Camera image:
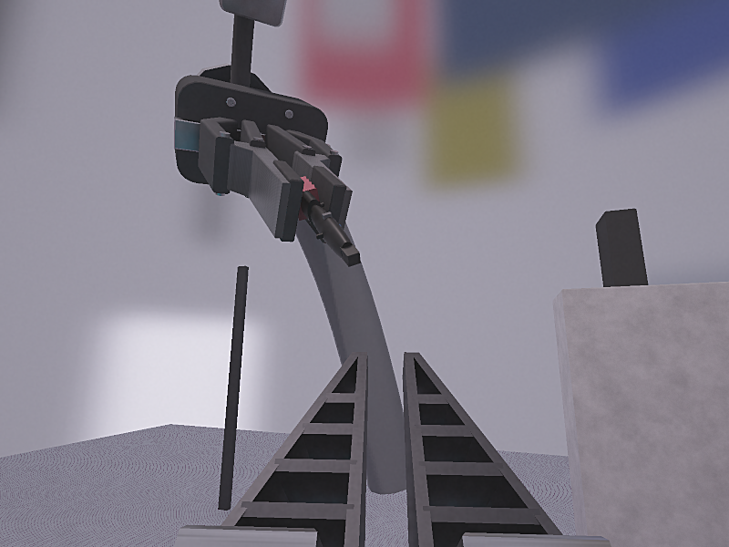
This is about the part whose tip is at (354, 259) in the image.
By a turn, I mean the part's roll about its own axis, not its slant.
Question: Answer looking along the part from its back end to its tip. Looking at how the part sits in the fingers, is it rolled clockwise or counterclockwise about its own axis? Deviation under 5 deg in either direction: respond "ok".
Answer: Clockwise
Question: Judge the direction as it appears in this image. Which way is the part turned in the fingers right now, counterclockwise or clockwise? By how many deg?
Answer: Counterclockwise, 21 deg
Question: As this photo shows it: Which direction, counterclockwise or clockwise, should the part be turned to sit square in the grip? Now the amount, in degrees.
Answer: Clockwise, 21 deg
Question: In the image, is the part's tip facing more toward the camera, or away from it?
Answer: Toward
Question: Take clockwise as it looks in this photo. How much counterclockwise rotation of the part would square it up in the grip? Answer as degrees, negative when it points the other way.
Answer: -21
